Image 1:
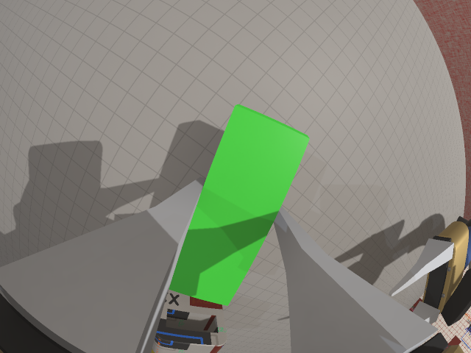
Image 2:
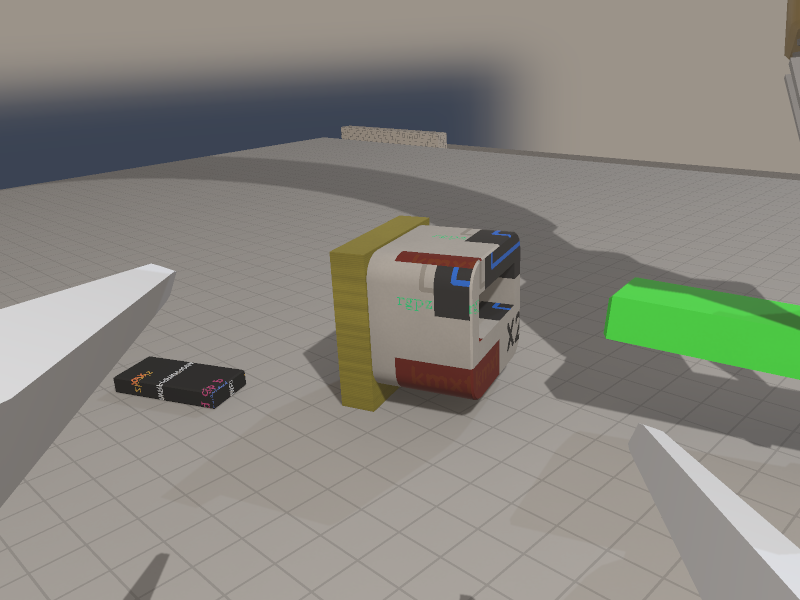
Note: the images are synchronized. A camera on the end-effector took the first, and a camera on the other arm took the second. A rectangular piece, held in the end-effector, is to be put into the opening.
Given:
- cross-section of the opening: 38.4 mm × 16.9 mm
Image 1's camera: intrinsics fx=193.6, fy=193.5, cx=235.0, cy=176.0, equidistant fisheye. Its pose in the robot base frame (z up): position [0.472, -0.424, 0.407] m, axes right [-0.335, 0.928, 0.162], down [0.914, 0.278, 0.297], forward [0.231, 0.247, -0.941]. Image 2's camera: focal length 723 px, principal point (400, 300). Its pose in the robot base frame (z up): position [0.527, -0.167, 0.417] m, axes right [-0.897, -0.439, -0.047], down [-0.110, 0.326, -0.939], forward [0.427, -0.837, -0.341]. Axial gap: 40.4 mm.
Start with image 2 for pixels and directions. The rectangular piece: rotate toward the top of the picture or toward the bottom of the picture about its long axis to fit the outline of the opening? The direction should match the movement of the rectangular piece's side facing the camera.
Down

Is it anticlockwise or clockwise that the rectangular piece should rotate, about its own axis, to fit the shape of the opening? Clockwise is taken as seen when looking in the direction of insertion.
Anticlockwise

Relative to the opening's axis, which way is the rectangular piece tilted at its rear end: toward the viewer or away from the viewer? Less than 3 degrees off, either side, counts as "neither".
neither

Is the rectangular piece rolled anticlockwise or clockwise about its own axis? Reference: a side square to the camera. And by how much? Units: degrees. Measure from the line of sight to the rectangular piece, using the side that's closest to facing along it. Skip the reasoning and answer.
14 degrees anticlockwise

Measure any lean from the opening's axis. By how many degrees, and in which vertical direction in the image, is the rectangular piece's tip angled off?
5° up

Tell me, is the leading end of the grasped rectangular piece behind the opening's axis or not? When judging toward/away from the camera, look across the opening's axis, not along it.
Yes
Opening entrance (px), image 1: (192, 321)
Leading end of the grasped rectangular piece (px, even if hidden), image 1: (199, 291)
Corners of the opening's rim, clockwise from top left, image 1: (167, 308), (216, 315), (218, 333), (165, 326)
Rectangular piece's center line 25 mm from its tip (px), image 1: (212, 262)
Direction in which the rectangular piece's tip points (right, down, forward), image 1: [-0.37, 0.92, 0.15]
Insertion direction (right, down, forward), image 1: [-0.33, 0.91, 0.23]
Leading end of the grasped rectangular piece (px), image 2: (617, 305)
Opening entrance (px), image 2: (497, 300)
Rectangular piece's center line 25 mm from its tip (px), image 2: (697, 320)
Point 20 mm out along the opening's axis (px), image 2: (553, 306)
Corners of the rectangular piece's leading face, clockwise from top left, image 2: (609, 298), (630, 280), (625, 311), (603, 333)
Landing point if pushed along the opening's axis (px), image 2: (501, 292)
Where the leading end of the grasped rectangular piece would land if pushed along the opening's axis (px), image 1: (186, 322)

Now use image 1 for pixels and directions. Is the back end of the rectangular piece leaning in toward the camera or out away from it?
away

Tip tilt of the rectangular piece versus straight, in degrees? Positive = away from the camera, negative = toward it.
-5°

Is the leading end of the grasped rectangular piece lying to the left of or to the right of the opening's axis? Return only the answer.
Left

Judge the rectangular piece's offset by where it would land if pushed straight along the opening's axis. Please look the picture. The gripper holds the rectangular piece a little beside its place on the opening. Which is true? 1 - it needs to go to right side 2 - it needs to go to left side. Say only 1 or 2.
1
